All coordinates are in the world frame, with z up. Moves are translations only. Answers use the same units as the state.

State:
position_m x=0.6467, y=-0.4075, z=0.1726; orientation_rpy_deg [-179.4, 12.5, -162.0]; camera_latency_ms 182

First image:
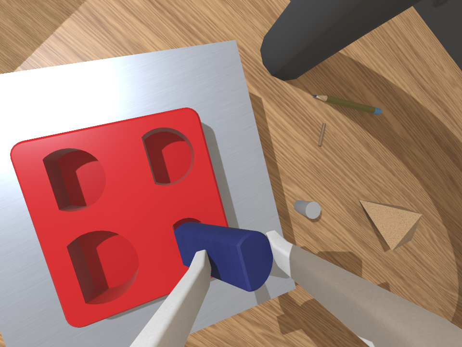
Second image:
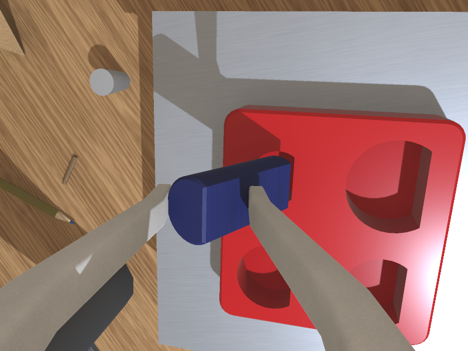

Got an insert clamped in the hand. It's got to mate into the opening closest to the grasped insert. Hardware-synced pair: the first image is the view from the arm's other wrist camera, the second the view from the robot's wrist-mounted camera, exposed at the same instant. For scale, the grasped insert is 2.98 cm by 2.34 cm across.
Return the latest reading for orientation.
[-179.4, 12.5, -162.0]

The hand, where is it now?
x=0.6467, y=-0.4075, z=0.1726
